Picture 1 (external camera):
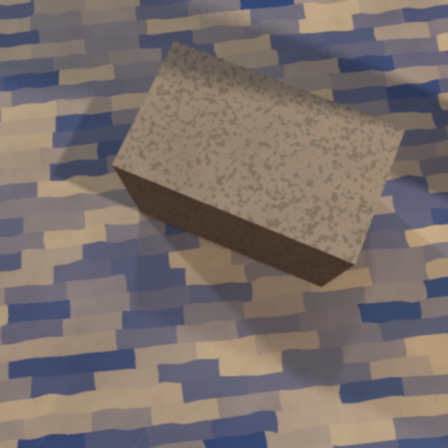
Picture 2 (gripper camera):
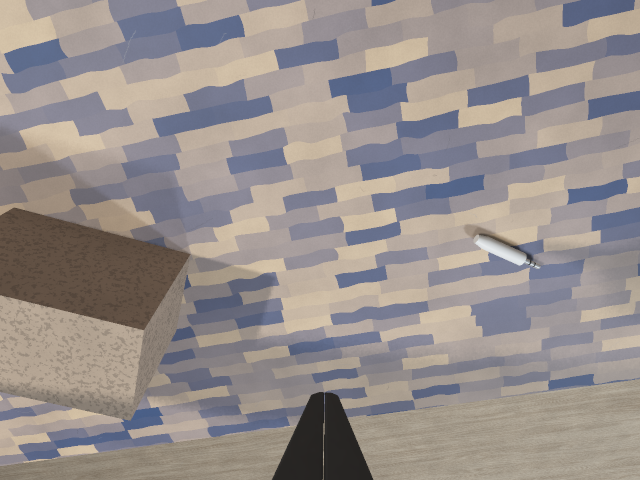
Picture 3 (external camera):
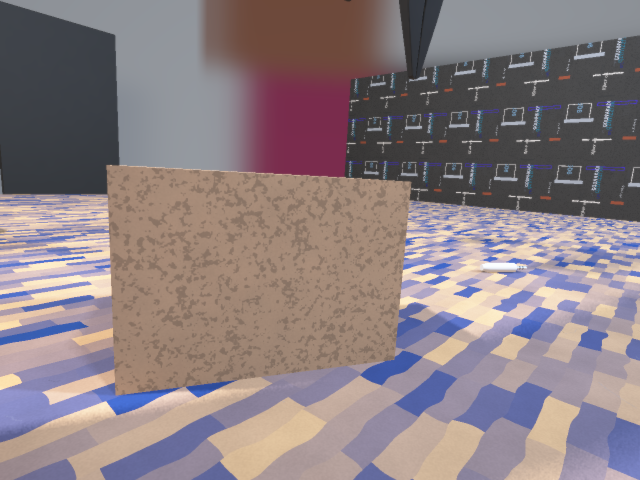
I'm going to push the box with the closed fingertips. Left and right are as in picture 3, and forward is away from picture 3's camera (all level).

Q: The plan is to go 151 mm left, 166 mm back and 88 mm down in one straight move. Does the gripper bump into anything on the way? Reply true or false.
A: true
